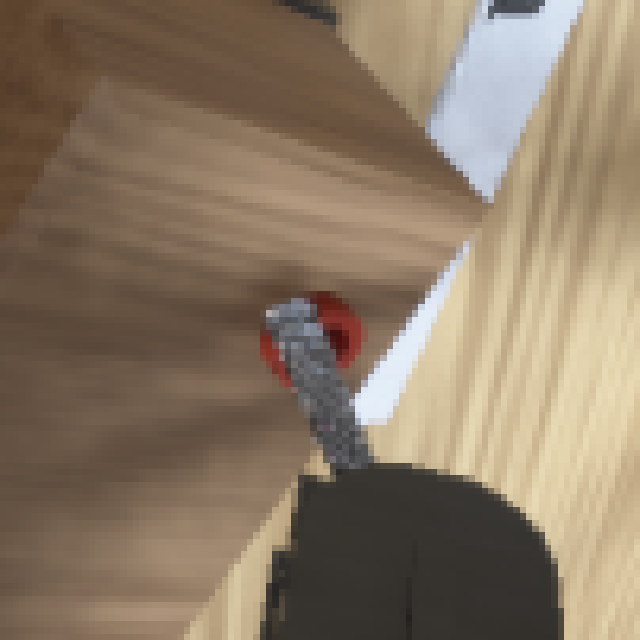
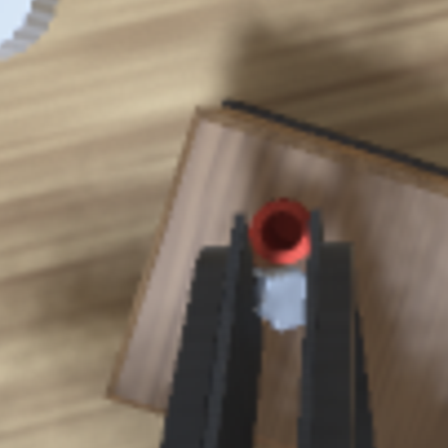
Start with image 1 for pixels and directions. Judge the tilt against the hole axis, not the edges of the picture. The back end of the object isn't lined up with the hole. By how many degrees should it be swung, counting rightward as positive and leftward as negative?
+14.0°
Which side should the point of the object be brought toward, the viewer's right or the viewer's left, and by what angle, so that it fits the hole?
The viewer's left, 14.0°
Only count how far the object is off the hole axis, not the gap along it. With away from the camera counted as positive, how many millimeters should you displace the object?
7.9 mm
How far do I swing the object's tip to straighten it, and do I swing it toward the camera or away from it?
16.5°, away from the camera
